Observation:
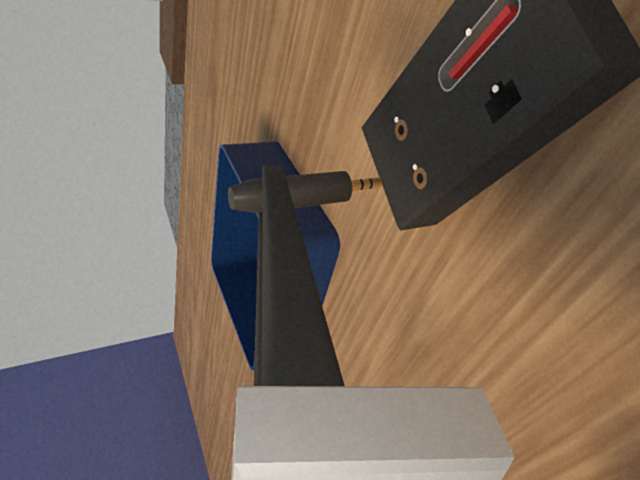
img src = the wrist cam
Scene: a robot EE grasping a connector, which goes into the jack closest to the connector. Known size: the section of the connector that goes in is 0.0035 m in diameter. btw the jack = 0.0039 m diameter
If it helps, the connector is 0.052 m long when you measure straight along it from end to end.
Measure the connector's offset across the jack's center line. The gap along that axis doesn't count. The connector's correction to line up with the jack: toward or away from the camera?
Away
